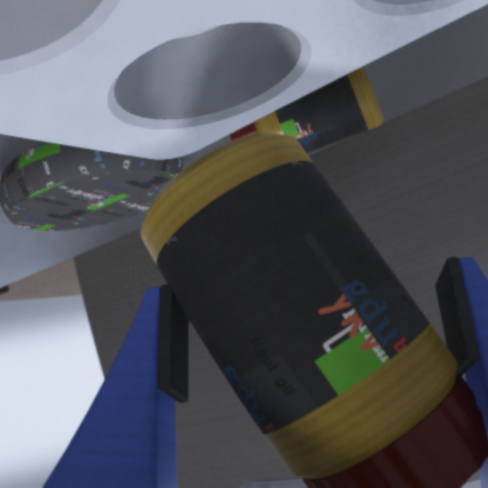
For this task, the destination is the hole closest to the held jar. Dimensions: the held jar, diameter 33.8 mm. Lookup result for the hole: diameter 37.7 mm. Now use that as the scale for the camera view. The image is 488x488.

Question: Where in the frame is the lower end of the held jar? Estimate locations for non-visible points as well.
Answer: (216,185)

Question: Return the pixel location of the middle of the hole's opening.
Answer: (211,83)

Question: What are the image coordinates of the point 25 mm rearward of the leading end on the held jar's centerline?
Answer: (291,298)

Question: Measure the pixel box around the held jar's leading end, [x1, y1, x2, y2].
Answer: [145, 133, 283, 231]

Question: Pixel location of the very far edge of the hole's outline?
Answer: (219,118)

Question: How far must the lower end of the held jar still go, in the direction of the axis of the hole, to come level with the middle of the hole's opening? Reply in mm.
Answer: 19.4 mm

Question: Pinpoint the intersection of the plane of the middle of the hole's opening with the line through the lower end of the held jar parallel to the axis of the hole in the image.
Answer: (191,93)

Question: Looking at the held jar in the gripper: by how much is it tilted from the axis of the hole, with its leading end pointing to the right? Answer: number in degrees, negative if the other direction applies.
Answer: -15.9

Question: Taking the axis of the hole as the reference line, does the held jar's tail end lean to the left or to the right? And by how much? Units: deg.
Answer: 15.9° right

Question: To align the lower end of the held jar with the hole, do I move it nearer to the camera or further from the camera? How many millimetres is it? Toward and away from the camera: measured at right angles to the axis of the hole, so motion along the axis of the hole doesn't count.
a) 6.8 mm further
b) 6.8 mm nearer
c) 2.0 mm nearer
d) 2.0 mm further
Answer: c

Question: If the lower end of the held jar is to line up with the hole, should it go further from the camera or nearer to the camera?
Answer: nearer

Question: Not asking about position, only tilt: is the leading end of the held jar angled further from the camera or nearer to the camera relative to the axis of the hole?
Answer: further

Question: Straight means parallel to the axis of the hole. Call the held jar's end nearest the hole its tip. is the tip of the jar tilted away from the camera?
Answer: yes
